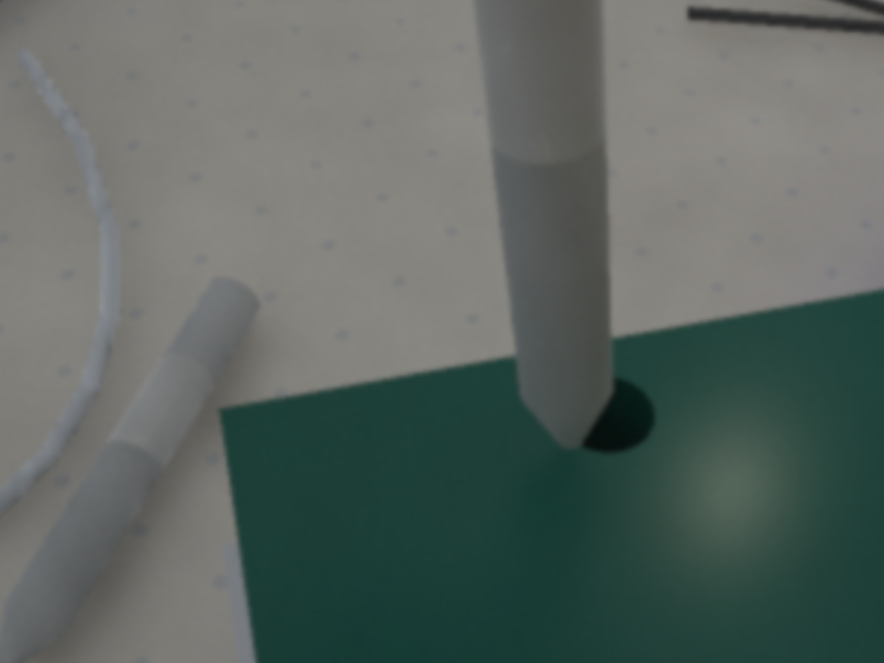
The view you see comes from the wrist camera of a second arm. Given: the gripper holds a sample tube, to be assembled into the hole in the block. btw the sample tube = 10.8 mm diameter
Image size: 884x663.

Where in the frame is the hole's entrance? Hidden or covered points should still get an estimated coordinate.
(606, 413)
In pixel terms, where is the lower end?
(570, 441)
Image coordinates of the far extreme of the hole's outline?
(609, 376)
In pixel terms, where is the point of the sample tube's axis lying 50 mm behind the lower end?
(542, 64)
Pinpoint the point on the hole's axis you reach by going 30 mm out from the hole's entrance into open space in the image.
(628, 235)
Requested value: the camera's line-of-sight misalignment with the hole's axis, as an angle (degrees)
39.0°
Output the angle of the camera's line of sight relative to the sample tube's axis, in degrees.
41.3°
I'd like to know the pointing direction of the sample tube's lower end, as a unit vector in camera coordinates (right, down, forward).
[0.04, 0.62, 0.78]
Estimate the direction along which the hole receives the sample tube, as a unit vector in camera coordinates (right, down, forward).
[-0.06, 0.56, 0.82]
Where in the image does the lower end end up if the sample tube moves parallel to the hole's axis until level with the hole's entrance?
(569, 450)
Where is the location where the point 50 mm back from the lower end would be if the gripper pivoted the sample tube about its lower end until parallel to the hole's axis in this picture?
(601, 87)
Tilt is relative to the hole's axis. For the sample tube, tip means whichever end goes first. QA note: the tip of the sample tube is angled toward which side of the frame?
Right
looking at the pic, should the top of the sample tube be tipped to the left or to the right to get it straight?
right
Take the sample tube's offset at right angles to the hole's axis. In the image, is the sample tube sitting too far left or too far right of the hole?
Left
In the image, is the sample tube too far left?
Yes
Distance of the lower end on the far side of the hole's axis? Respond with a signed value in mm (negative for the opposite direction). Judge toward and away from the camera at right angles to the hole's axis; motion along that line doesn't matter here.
-6.5
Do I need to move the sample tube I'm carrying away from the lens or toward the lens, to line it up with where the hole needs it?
I need to move it away from the lens.
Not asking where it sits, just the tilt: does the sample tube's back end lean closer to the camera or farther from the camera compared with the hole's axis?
Farther
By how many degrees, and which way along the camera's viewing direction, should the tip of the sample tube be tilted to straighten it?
3.4° away from the camera
